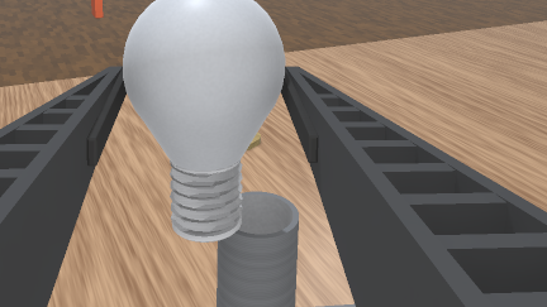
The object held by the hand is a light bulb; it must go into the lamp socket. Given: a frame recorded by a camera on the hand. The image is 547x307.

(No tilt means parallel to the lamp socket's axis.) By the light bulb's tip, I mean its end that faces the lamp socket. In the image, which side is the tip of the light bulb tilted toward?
Right

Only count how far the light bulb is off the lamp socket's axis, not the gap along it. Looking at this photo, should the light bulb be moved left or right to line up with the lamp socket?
It should be moved right.

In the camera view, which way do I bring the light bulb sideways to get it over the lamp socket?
To the right

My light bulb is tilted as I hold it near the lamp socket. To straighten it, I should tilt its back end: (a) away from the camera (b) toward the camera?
b

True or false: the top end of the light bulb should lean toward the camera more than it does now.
True

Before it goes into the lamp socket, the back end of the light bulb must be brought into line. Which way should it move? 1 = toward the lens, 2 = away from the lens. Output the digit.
1

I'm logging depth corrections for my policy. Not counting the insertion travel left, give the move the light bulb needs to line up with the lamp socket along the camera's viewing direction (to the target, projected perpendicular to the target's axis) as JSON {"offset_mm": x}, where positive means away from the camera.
{"offset_mm": 9.0}

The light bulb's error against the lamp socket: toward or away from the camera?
Toward
